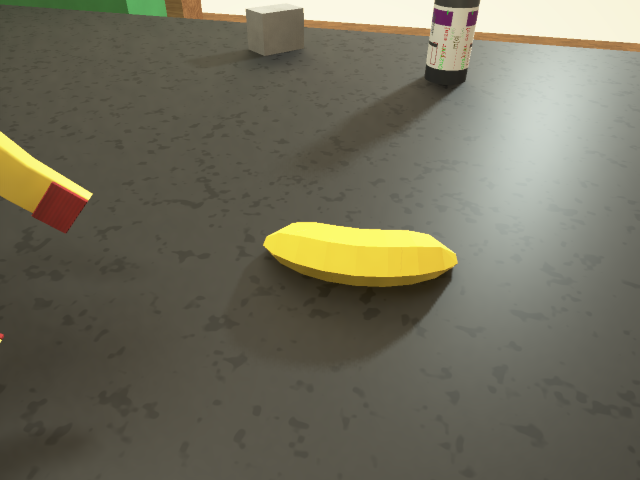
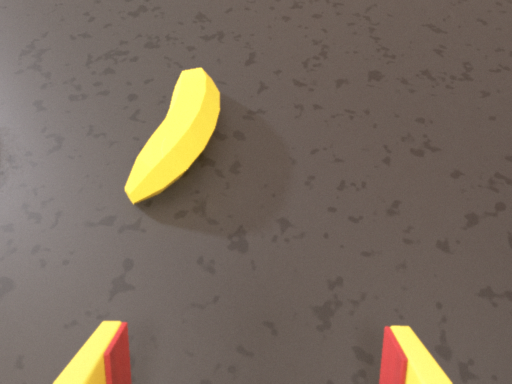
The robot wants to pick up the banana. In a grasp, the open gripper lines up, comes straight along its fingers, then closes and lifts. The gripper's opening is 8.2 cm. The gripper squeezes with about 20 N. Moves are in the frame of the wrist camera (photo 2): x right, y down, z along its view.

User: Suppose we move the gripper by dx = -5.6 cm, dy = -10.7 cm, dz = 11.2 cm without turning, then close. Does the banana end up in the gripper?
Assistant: Yes.

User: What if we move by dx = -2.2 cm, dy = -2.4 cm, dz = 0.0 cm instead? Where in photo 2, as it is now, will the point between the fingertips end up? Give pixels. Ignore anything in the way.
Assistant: (187, 280)
